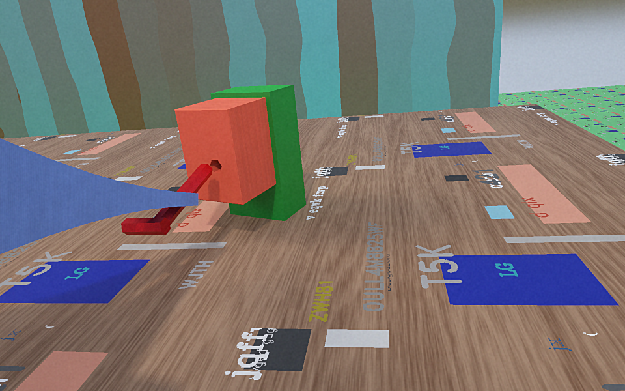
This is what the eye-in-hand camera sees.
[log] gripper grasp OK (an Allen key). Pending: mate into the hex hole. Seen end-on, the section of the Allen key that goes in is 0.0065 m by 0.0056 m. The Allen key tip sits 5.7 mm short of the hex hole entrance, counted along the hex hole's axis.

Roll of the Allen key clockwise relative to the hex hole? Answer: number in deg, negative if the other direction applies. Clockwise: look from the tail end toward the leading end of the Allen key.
-2
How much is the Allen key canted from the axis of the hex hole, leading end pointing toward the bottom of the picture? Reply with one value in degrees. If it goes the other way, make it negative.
-16
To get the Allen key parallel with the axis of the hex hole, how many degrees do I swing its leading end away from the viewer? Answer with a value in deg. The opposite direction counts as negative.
-5
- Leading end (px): (206, 168)
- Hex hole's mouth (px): (215, 166)
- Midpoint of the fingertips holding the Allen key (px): (182, 199)
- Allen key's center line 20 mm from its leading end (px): (185, 194)
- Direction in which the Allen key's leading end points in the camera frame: [0.25, -0.56, 0.79]
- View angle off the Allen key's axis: 42°
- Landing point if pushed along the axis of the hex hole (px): (214, 164)
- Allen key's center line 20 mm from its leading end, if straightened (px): (174, 183)
